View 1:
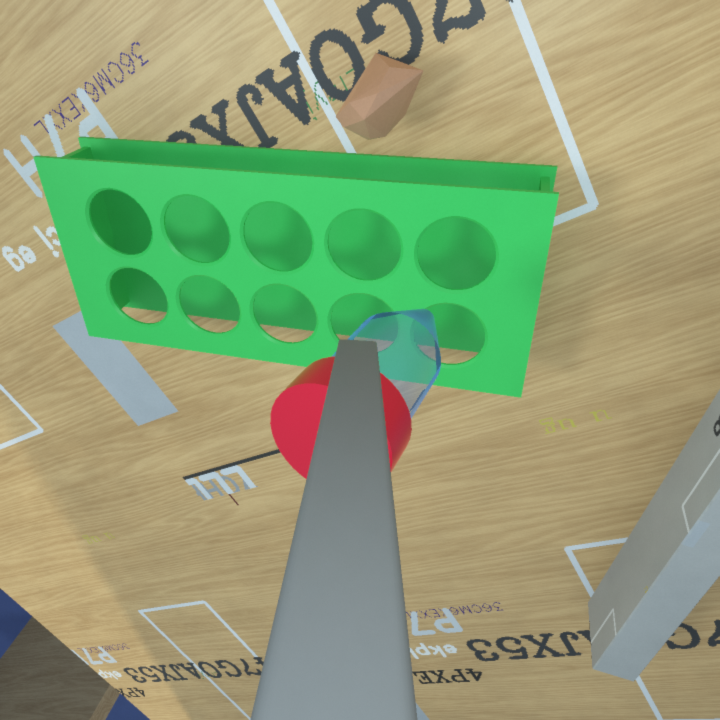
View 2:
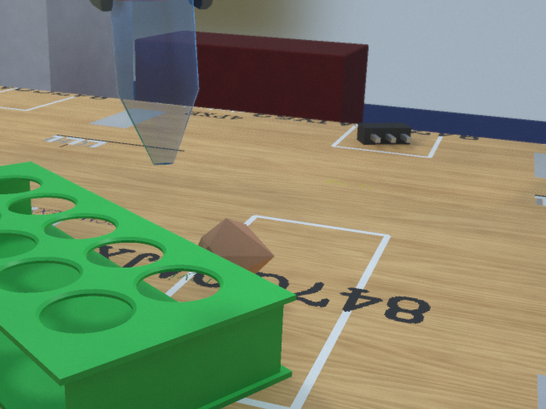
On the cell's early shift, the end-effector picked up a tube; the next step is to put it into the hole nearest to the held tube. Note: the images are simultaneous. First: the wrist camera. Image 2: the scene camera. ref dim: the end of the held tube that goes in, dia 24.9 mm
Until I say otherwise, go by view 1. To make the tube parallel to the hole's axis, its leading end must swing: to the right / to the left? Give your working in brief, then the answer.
Leading end at x=424, y=318
30 mm back along its center line: x=386, y=367
If it were straight, that would be at x=406, y=376
The difference has a component of 21.8 px to the left
At about 3.87 px/mm, that's 21.8 / 3.87 = 5.6 mm
Its rear end leans asin(5.6 / 30) = 11° that way, so its leading end points to the right
=> left
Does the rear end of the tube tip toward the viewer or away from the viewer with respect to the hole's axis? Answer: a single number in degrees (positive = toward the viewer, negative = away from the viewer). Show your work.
Leading end at x=424, y=318
30 mm back along its center line: x=386, y=367
If it were straight, that would be at x=406, y=376
The difference has a component of 1.0 px toward the viewer
At about 3.08 px/mm, that's 1.0 / 3.08 = 0.3 mm
Its rear end leans asin(0.3 / 30) = 1° that way, so its leading end points away from the viewer
=> 1
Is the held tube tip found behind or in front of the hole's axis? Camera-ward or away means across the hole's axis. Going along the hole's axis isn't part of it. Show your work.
View 1: leading end at x=424, y=318, hole at x=455, y=256
View 2: leading end at x=163, y=163, hole at x=178, y=282
Let g be the gap along the axis, d the offset away from view 1's camera, and s the offset to the right in view 1
s ≈ -4.0 mm
In view 1 it looks 19.7 mm out along the axis: 0.43 g + 0.9 d + 0.02 s = 19.7
In view 2 it looks 36.7 mm out along the axis: 0.91 g - 0.17 d - 0.38 s = 36.7
Solving: g = 39.3 mm, d = 3.2 mm
=> behind
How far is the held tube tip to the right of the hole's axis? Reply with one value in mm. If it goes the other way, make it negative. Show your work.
Leading end at x=424, y=318, hole at x=455, y=256
Gap along the axis ≈ 39.3 mm
Pushed straight in, it lands at x=442, y=261
Its miss has a component of 11.5 px to the left
Scale that way ≈ 2.89 px/mm
Offset = 11.5 / 2.89 = 4.0 mm
=> -4.0
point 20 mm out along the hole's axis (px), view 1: x=448, y=282
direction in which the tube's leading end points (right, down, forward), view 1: [0.43, -0.48, 0.77]
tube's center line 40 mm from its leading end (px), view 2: x=154, y=32
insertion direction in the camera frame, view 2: [-0.04, 0.95, 0.31]
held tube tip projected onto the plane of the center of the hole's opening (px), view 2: x=164, y=279
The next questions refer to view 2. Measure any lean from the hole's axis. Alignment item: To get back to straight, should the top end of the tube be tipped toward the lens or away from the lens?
The top end should be tipped 10° toward the lens.
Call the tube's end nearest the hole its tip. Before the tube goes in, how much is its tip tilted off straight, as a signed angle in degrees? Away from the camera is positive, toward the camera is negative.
-10°
